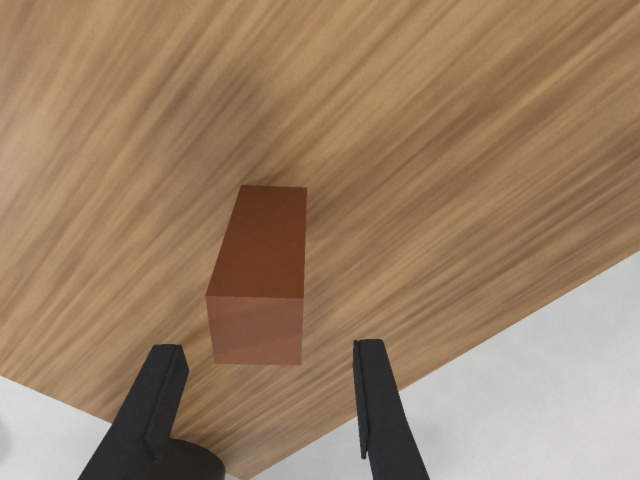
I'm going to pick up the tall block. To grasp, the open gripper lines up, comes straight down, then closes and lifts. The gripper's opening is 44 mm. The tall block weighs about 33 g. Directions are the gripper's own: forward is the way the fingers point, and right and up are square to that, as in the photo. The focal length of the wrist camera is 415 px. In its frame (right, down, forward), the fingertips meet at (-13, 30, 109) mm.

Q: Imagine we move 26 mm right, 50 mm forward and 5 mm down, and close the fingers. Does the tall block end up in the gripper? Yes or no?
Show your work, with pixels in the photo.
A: Open fingertips: (292, 257) and (411, 254)
Their height above the table: 14 mm
Way in: a finger hits the tall block at (283, 344).
Answer: No

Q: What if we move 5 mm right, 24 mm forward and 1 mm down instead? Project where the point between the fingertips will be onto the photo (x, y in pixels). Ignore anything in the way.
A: (292, 294)

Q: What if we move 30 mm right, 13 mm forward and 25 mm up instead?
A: (380, 245)

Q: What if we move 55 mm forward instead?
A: (282, 238)

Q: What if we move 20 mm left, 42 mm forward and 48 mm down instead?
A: (241, 353)
